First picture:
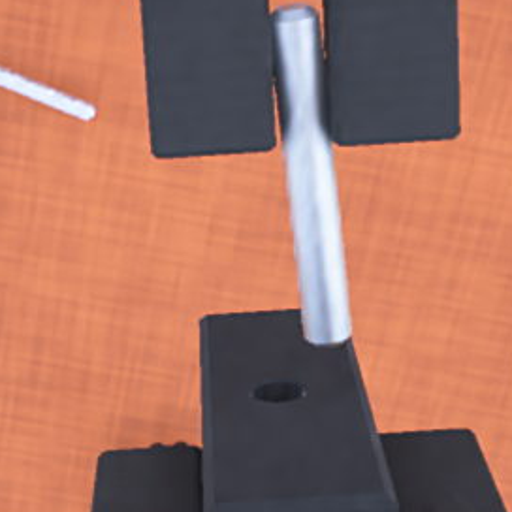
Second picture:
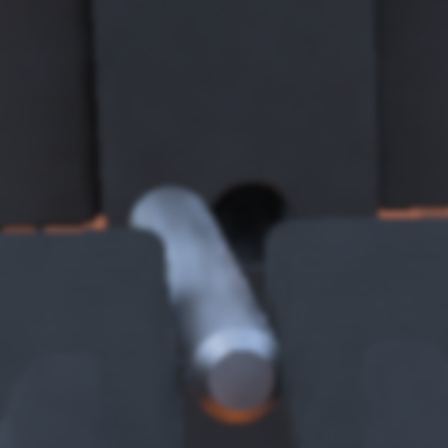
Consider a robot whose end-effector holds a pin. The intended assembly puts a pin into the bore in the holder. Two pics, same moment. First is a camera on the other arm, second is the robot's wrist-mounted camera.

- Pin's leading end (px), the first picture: [328, 340]
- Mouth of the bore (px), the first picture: [278, 390]
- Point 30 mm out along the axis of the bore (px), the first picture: [263, 70]
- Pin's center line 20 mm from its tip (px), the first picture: [305, 128]
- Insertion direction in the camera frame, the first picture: [0.07, 0.90, 0.42]
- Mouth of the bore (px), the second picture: [250, 224]
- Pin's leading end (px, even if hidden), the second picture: [168, 223]
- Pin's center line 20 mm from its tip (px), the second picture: [213, 319]
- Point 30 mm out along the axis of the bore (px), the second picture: [289, 391]
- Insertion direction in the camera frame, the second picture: [0.02, -0.25, 0.97]
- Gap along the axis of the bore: 5 mm
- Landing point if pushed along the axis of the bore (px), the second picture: [165, 198]
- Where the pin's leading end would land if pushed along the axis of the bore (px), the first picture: [330, 394]
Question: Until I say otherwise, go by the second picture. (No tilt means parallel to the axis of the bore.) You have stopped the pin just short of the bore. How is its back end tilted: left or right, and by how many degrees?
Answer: Right, 4°
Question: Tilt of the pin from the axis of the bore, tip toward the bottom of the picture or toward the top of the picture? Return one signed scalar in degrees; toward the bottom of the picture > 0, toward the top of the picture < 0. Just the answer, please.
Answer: +2
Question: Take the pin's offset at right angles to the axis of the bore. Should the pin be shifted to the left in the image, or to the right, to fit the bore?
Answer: It should be shifted to the right.
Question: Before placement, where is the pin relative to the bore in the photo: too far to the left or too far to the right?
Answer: It's too far to the left.
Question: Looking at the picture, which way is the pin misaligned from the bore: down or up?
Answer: Up
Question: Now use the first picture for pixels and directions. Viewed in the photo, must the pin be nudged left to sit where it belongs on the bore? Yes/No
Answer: Yes
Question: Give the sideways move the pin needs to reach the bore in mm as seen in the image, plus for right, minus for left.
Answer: -5 mm
